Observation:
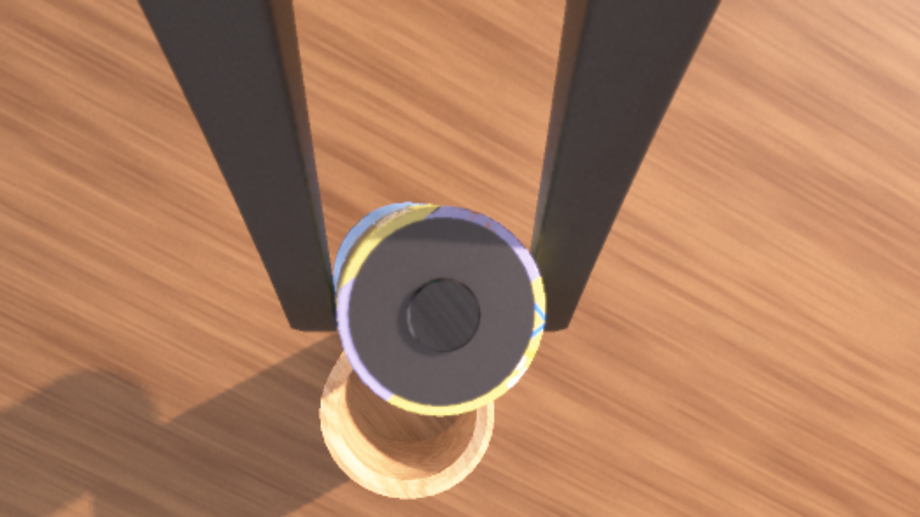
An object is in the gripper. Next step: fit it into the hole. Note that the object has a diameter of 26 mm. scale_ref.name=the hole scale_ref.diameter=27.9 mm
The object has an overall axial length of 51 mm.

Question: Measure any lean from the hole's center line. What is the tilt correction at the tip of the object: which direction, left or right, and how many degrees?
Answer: Right, 7°
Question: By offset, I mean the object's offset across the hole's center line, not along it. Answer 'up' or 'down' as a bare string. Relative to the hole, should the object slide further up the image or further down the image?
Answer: down
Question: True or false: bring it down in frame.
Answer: True
